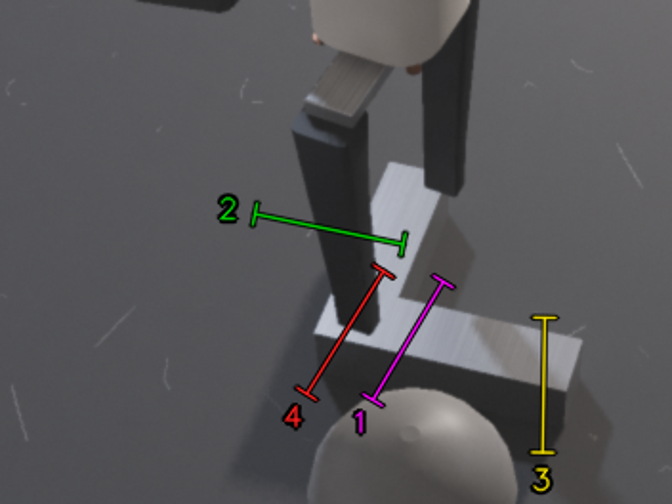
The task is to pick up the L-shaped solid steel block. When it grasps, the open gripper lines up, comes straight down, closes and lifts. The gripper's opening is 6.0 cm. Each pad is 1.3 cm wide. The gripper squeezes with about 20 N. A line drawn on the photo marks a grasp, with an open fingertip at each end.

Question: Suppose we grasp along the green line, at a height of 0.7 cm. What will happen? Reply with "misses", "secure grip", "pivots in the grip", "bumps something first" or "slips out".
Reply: bumps something first
